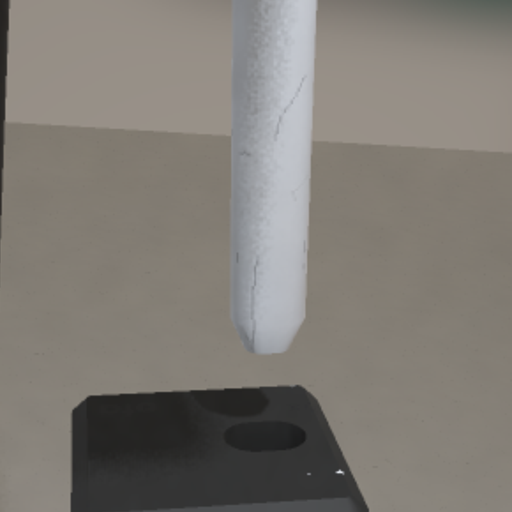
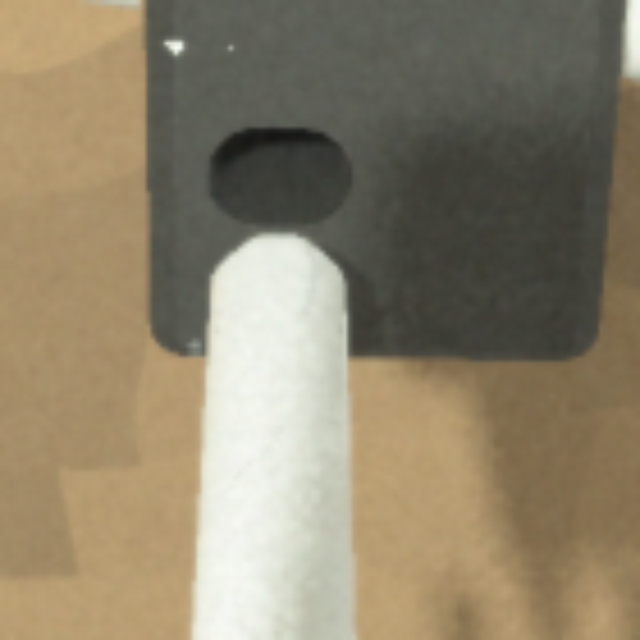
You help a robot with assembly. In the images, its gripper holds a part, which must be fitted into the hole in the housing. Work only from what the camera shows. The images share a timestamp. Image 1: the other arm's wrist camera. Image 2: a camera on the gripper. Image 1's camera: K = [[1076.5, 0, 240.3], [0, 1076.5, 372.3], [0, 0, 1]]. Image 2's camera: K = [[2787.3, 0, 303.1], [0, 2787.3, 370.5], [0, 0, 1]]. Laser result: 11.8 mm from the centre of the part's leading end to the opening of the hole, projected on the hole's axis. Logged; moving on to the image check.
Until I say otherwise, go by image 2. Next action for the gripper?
It's lined up and straight, so slide it straight in.
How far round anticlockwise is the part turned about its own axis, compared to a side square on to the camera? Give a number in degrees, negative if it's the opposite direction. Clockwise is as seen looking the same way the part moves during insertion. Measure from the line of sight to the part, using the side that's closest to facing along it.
0
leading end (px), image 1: [266, 347]
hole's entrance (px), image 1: [265, 435]
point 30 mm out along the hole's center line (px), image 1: [270, 196]
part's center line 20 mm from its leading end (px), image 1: [270, 180]
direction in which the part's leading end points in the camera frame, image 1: [-0.01, 0.91, 0.41]
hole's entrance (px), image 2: [279, 177]
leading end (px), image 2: [278, 260]
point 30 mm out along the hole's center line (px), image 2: [276, 408]
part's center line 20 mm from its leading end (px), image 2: [276, 424]
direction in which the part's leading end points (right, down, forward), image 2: [0.00, -0.53, 0.85]
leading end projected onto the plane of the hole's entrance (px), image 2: [279, 177]
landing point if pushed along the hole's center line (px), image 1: [265, 435]
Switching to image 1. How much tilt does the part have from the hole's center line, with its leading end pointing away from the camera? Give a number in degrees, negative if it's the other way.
0
